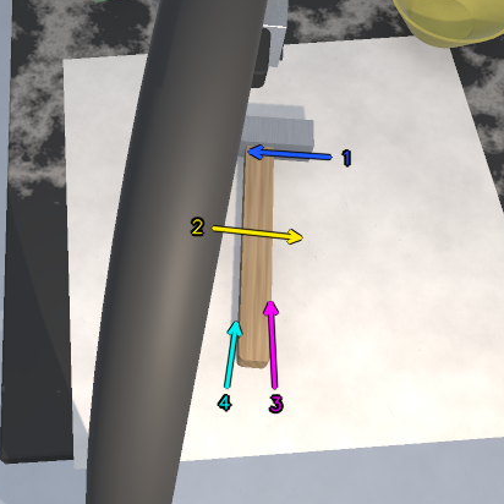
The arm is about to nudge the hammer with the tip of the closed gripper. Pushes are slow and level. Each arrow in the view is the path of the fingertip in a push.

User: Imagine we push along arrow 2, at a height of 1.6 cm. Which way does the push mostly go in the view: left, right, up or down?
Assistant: right

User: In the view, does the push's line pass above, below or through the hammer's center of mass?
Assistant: Below it

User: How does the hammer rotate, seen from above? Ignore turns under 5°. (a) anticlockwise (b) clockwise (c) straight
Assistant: a
